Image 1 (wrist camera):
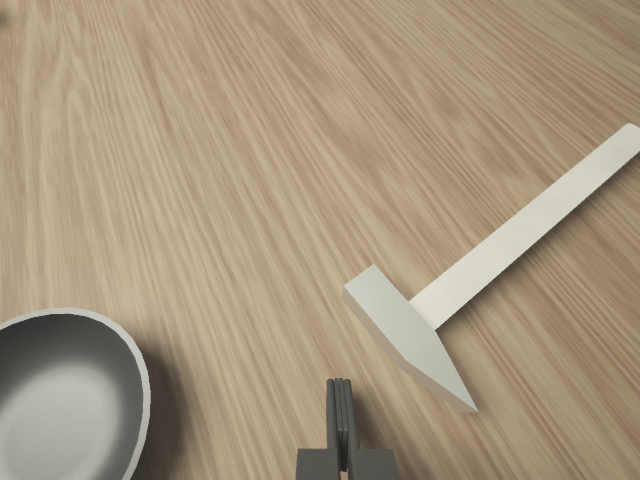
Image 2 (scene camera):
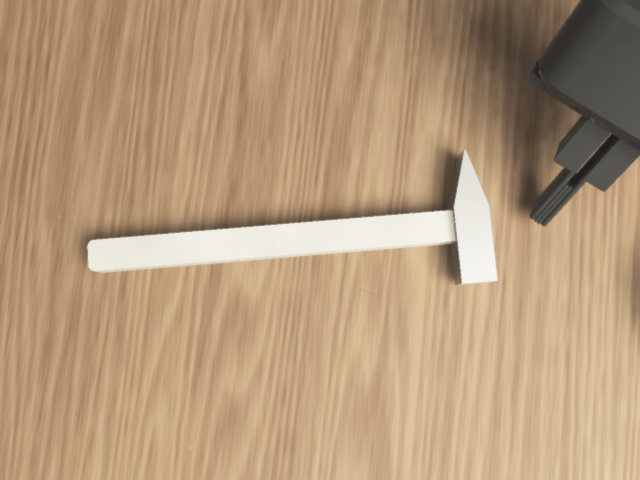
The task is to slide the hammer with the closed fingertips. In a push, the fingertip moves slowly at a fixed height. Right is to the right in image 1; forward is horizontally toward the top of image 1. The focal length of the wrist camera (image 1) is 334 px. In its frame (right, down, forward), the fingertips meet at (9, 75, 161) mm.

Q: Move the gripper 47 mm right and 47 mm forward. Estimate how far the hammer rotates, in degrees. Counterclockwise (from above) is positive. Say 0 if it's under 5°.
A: 0

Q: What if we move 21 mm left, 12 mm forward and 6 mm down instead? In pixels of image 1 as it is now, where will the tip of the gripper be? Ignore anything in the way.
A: (295, 371)
